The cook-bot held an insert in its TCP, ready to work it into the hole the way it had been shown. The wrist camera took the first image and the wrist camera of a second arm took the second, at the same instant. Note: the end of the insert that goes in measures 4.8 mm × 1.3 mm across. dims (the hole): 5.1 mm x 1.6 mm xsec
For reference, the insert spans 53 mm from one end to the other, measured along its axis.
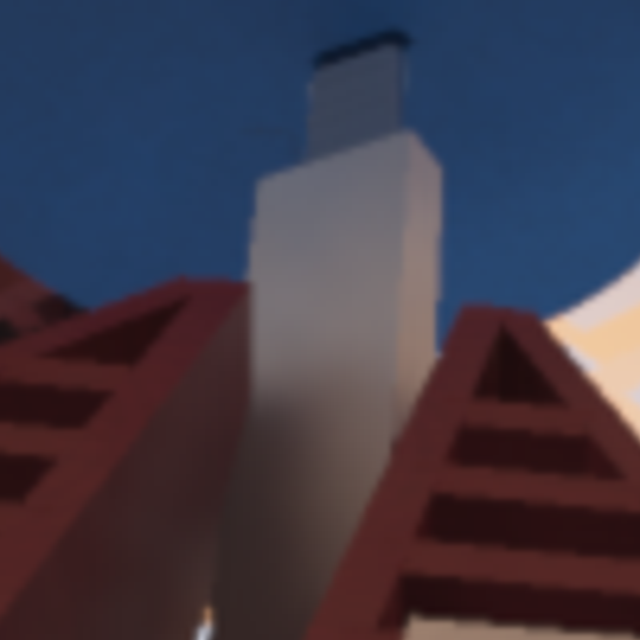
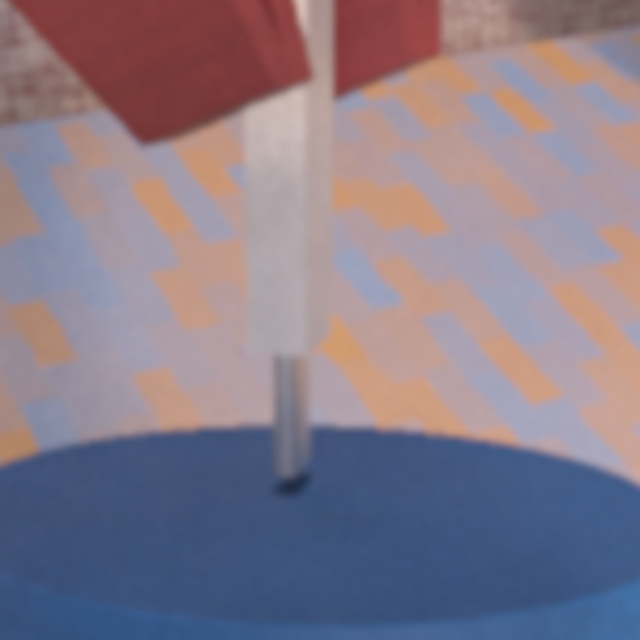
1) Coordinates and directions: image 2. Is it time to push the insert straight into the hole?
Yes. It's lined up and straight, so guide it straight in.

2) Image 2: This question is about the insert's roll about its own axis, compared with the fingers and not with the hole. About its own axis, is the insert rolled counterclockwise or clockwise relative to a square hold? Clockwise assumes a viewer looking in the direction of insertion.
counterclockwise
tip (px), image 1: (359, 65)
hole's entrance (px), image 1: (361, 52)
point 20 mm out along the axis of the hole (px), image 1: (333, 383)
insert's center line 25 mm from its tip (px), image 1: (324, 498)
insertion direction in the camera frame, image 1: [-0.09, -0.73, 0.68]
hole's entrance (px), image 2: (292, 484)
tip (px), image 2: (291, 468)
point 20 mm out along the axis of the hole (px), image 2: (290, 115)
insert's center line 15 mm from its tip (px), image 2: (290, 194)
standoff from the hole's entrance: 0.1 cm
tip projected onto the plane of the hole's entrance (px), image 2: (291, 484)
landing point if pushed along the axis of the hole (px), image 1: (361, 51)

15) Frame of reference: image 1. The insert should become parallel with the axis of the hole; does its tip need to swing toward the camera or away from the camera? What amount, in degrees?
0°
